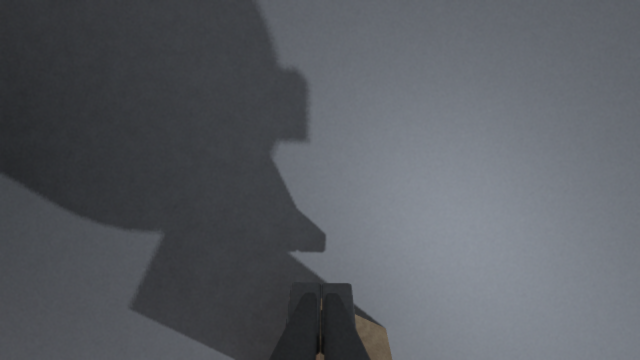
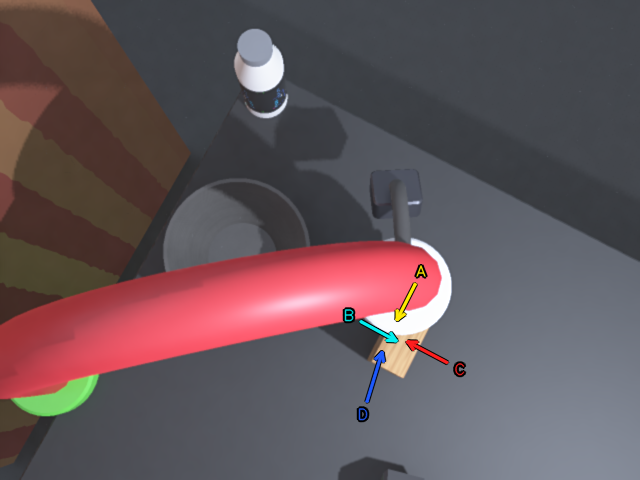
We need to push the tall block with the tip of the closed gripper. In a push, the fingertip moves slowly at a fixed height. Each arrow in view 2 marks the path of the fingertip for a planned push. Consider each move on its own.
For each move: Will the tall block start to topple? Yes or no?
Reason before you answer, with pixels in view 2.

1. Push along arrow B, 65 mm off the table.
Center of mass: (396, 343)
Path: (361, 321) to (396, 340)
The push is 65 mm up, and the edge of the base is 16 mm past the center of mass.
Tipping takes table friction over about 0.2, and most tables have more.
Answer: Yes

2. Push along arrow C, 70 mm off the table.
Center of mass: (396, 343)
Path: (446, 362) to (408, 341)
The push is 70 mm up, and the edge of the base is 16 mm past the center of mass.
Tipping takes table friction over about 0.2, and most tables have more.
Answer: Yes
